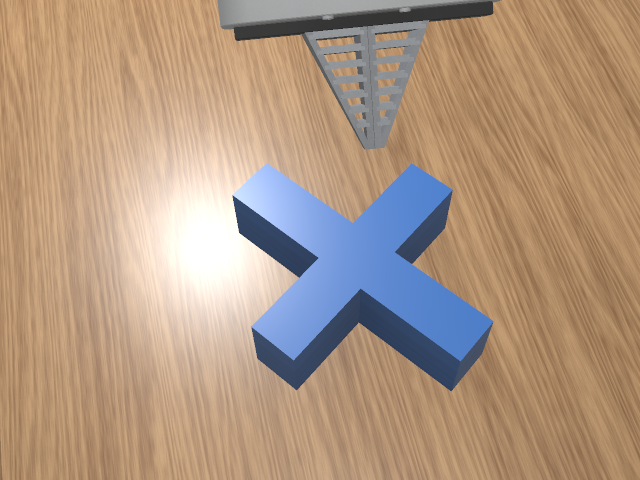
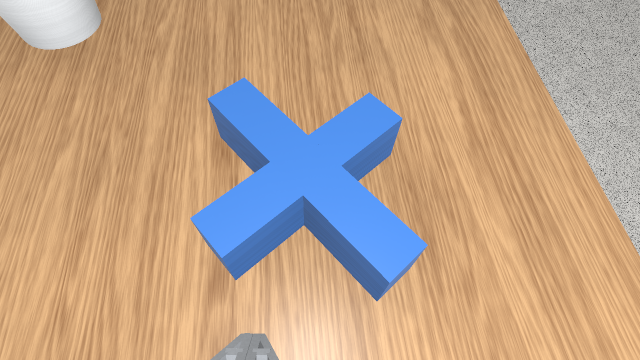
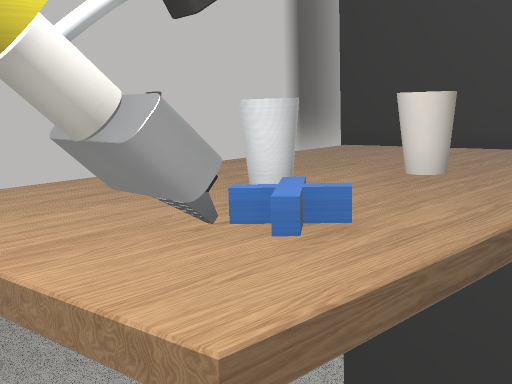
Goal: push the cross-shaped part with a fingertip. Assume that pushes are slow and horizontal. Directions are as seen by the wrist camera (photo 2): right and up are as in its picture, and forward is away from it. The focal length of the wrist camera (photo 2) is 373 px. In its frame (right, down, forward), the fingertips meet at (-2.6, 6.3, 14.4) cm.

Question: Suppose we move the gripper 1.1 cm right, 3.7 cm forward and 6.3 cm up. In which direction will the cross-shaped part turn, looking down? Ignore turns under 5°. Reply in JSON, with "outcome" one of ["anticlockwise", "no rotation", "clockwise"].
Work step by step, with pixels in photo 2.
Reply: The push goes from (253, 342) to (289, 179).
In photo 2, it goes mostly up.
The center of mass is at (305, 181). Projected to the push's height, it's at (306, 187).
The push's line passes left of the center of mass.
Pushing up, left of the center of mass, turns it clockwise.
Answer: {"outcome": "clockwise"}

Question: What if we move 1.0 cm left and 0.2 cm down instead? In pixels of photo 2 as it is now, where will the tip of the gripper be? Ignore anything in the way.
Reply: (227, 348)

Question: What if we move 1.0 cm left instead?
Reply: (228, 342)
